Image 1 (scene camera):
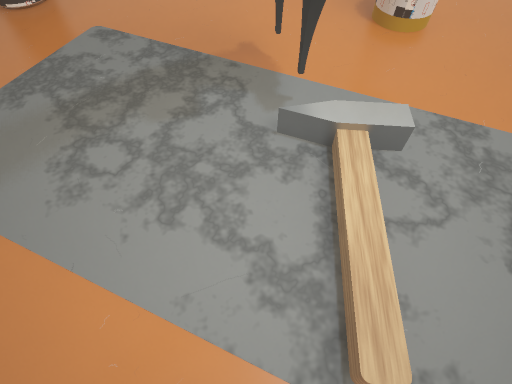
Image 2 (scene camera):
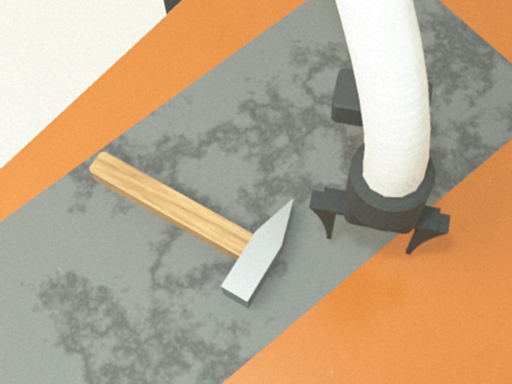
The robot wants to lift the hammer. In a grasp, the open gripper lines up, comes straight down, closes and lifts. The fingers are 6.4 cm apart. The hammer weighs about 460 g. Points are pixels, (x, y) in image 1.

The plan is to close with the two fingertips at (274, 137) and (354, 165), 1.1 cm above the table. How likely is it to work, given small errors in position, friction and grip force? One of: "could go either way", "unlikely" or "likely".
unlikely
